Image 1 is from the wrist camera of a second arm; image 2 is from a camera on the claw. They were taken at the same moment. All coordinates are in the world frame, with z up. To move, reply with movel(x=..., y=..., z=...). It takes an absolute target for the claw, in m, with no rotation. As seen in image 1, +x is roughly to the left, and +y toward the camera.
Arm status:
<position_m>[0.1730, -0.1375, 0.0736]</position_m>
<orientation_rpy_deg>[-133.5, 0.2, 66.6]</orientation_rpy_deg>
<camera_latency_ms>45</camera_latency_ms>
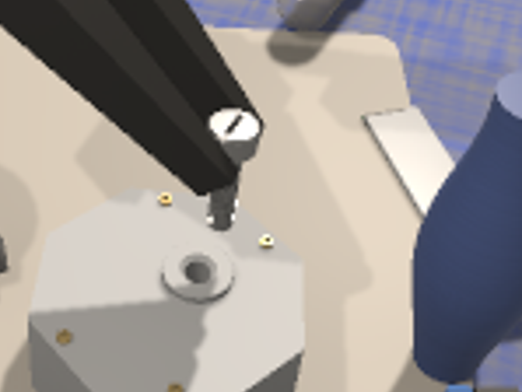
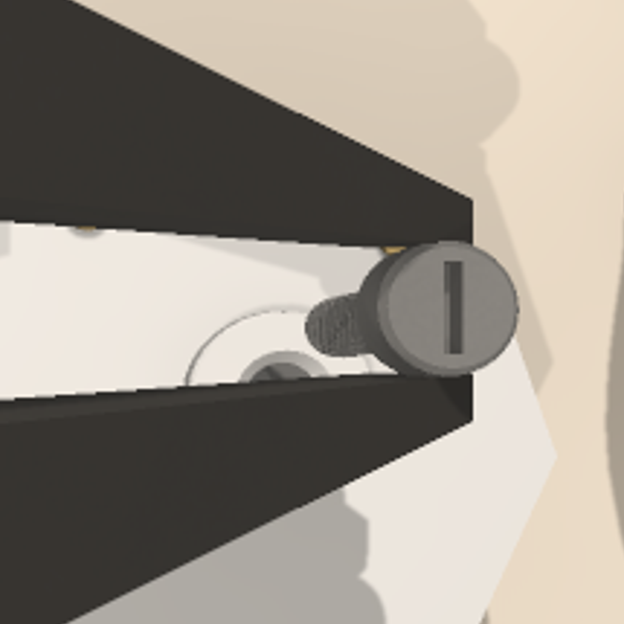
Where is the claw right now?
[0.1730, -0.1375, 0.0736]
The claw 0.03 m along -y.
movel(x=0.1730, y=-0.1675, z=0.0736)
